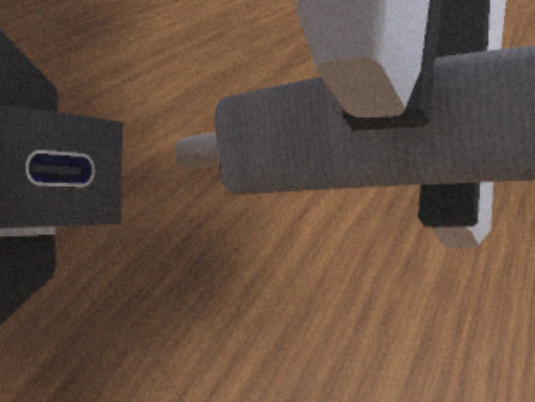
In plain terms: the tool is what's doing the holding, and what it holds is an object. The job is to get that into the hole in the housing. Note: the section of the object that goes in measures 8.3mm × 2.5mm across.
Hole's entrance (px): (61, 169)
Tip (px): (211, 149)
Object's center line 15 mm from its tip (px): (358, 130)
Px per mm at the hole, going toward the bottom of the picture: 9.2
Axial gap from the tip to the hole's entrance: 23 mm
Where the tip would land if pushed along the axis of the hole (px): (62, 170)
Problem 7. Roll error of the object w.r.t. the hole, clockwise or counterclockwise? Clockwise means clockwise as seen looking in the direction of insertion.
Counterclockwise
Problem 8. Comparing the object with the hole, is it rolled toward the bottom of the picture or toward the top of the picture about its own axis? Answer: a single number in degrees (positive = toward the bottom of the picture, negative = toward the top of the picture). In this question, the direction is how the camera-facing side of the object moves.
9.8
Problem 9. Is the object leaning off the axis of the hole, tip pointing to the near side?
No
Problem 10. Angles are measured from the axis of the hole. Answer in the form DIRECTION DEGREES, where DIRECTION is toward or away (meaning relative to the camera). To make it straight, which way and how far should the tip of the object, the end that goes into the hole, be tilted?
toward 6.3
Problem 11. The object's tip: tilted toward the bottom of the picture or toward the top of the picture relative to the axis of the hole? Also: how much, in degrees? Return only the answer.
1.3° down
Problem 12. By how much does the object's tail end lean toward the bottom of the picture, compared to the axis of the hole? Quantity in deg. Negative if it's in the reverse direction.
-1.3
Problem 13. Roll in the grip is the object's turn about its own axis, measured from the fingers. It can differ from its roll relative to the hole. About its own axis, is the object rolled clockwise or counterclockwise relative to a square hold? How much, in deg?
30.7° counterclockwise
